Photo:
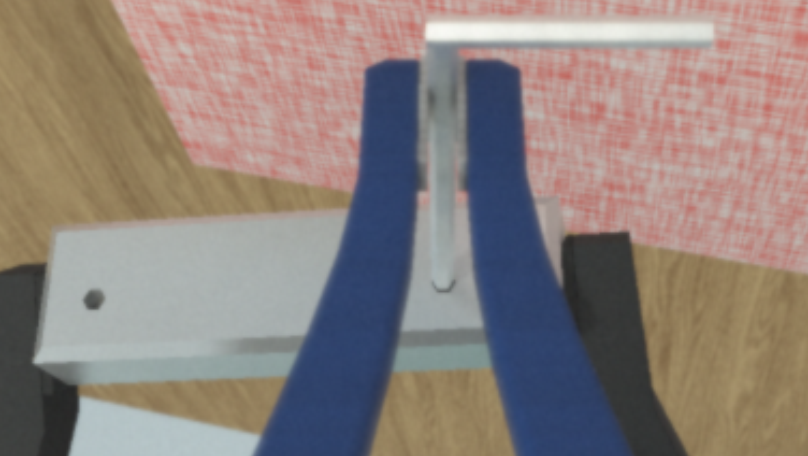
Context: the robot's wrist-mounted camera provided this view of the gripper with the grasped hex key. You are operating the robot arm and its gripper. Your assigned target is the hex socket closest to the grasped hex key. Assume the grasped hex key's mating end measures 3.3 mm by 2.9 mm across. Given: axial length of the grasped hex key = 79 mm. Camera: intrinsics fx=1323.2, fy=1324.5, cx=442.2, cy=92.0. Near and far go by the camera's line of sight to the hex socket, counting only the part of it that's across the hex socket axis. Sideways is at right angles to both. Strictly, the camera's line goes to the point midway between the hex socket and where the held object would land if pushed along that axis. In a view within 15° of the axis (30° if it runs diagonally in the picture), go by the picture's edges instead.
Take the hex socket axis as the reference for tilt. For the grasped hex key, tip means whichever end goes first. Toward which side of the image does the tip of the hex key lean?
Left
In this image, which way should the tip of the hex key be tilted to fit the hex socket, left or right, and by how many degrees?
Right, 8 degrees
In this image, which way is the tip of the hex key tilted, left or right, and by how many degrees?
Left, 8 degrees
